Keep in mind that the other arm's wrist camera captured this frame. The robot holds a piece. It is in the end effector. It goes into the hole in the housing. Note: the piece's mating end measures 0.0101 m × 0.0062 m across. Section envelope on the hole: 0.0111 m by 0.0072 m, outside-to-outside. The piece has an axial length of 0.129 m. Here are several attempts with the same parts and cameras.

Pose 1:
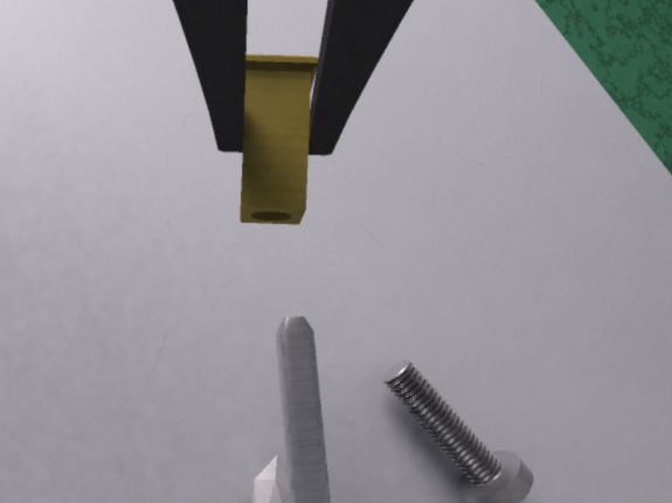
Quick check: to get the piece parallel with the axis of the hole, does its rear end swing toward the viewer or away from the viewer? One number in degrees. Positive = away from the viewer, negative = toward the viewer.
2

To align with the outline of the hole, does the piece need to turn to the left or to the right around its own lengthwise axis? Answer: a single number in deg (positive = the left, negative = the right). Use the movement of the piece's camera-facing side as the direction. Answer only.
0

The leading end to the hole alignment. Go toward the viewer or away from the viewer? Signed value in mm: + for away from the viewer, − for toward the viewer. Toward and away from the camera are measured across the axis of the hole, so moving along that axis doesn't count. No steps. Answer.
2
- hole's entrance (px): [271, 216]

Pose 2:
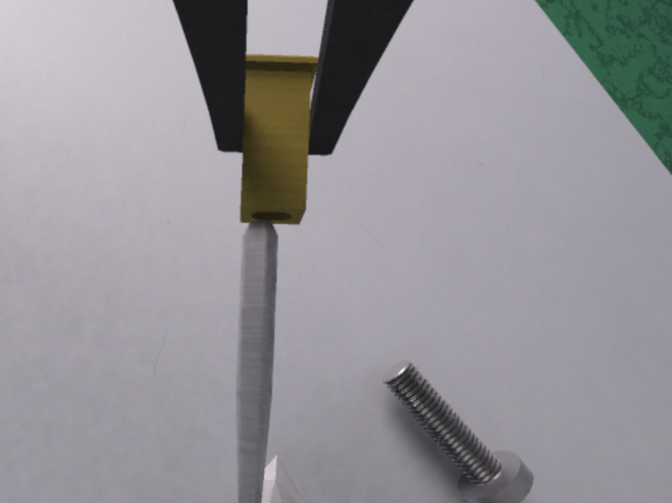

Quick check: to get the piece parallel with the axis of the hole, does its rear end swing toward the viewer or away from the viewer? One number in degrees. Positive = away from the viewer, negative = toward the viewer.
0

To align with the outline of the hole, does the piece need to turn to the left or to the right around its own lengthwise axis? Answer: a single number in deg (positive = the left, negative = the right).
-26

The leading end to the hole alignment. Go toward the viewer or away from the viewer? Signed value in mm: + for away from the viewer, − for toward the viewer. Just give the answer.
1
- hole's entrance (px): [271, 216]

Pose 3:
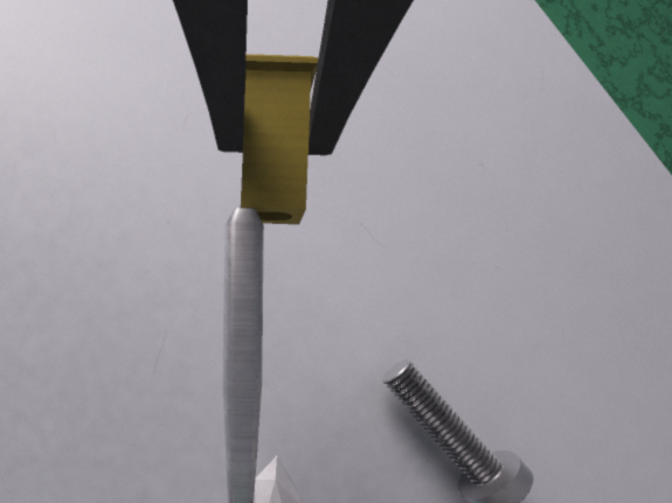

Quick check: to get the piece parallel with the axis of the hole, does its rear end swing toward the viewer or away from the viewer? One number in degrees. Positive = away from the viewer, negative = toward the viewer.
0

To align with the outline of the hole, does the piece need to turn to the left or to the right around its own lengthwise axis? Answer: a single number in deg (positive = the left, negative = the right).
0

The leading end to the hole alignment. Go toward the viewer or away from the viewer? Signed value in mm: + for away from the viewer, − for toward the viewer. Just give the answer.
5
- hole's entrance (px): [271, 216]

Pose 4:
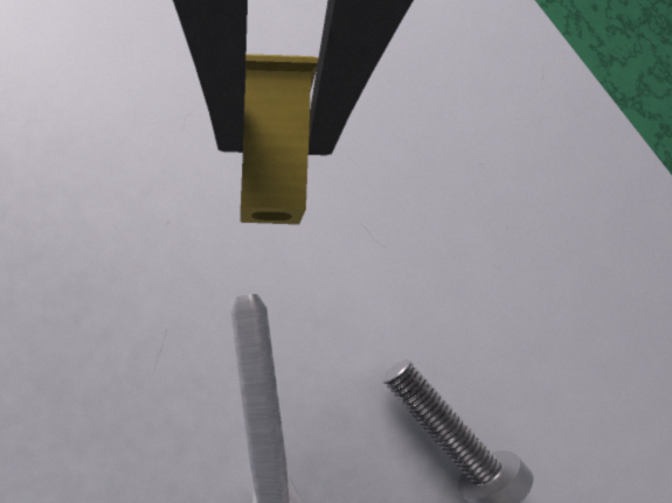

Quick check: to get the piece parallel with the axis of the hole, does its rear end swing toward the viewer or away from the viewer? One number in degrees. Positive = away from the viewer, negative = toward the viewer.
-2

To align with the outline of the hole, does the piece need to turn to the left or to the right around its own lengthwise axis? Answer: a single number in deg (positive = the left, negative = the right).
-26

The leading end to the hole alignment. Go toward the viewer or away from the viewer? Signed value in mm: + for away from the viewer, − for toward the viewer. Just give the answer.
1
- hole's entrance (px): [271, 216]

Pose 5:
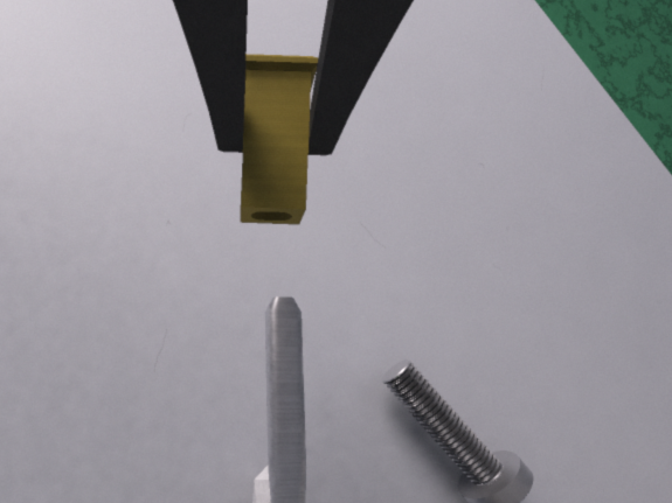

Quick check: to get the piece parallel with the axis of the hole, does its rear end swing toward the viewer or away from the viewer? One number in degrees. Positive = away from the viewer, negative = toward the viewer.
5

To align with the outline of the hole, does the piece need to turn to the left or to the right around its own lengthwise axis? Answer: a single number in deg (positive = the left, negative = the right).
8

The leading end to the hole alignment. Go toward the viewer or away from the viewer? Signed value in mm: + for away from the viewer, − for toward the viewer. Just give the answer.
-4
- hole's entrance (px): [271, 216]
